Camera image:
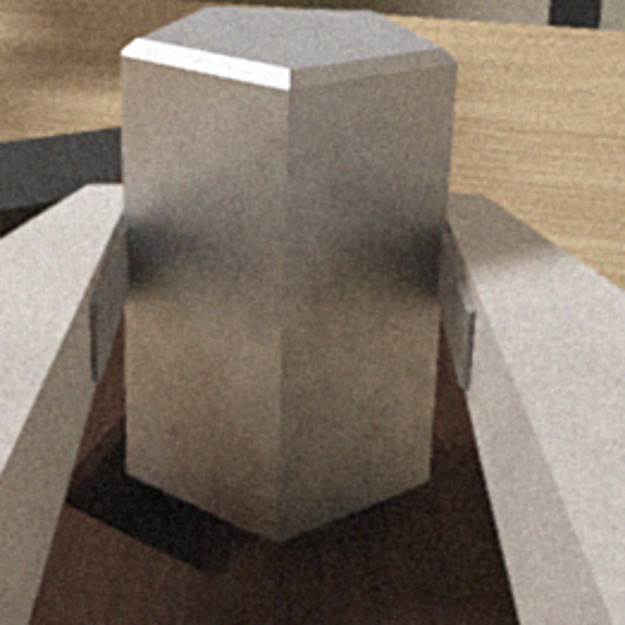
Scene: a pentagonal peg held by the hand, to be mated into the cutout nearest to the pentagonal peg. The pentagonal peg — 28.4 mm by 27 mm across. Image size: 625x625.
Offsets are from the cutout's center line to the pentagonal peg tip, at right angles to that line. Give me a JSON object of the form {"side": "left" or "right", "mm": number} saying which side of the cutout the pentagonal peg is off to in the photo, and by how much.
{"side": "right", "mm": 5.5}
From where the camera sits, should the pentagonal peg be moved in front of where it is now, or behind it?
behind
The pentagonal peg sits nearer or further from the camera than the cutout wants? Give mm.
Nearer, 1.9 mm.
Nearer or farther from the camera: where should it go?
farther
